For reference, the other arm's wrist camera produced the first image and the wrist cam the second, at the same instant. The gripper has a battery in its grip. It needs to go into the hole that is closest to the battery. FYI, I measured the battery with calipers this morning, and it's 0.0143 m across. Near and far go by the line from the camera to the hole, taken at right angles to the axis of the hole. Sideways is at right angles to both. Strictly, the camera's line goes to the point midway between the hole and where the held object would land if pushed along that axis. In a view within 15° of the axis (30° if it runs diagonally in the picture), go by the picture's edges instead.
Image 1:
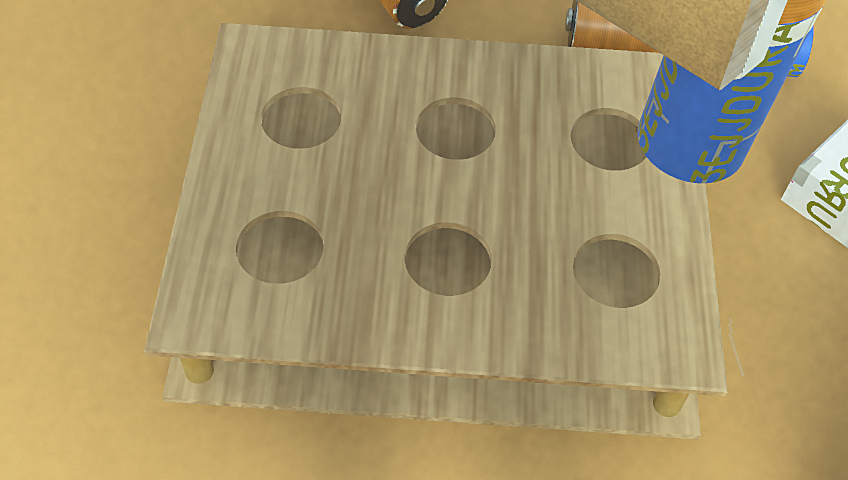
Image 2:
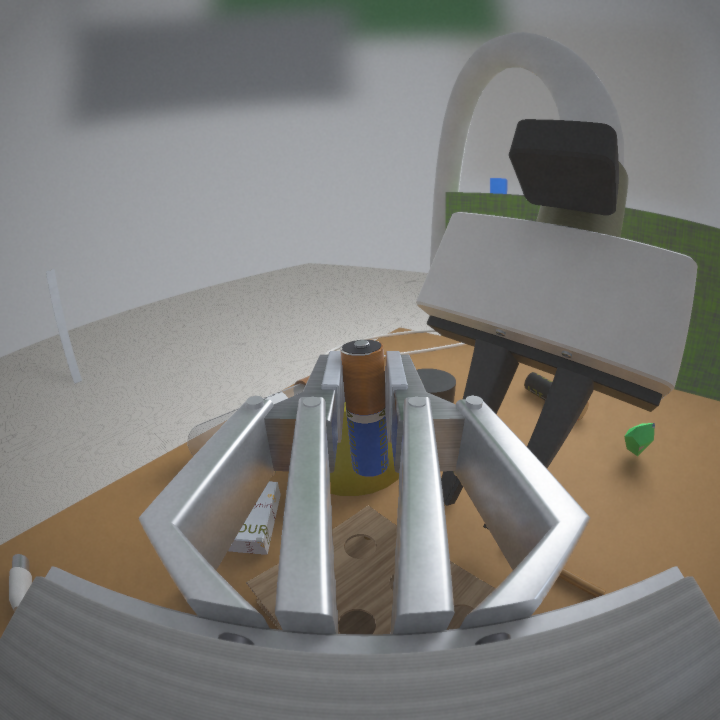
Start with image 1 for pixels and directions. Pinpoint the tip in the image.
(690, 141)

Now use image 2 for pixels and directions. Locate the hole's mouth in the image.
(360, 546)

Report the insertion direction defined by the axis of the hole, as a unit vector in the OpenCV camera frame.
[0.02, 0.92, 0.39]

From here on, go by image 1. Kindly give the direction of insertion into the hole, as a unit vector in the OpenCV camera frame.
[-0.03, 0.55, 0.83]

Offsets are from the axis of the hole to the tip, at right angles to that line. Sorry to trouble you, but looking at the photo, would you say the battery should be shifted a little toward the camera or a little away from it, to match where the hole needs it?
away

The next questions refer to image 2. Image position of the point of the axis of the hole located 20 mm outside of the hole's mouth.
(358, 519)

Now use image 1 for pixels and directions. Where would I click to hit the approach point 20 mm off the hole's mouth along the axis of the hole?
(640, 201)

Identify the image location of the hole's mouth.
(616, 270)

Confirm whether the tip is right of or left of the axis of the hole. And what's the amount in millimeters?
right, 3.7 mm

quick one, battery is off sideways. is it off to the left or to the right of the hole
to the right

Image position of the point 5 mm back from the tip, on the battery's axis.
(701, 116)

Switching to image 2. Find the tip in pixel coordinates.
(370, 465)

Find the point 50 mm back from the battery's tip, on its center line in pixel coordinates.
(361, 346)

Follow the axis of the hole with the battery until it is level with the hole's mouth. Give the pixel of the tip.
(371, 535)

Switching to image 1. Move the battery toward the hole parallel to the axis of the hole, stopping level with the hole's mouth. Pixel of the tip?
(624, 313)
